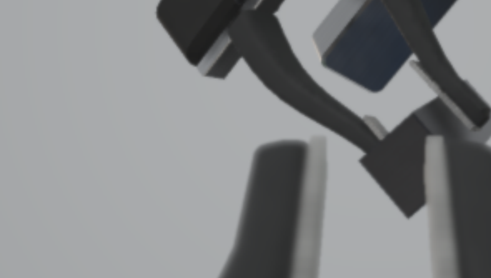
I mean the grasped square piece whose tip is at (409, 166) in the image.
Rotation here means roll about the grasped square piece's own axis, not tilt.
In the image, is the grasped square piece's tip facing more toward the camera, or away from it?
toward

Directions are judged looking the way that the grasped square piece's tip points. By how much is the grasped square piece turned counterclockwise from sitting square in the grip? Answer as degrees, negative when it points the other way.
+7

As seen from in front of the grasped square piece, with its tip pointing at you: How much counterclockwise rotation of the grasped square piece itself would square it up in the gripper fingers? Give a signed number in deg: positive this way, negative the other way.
+7
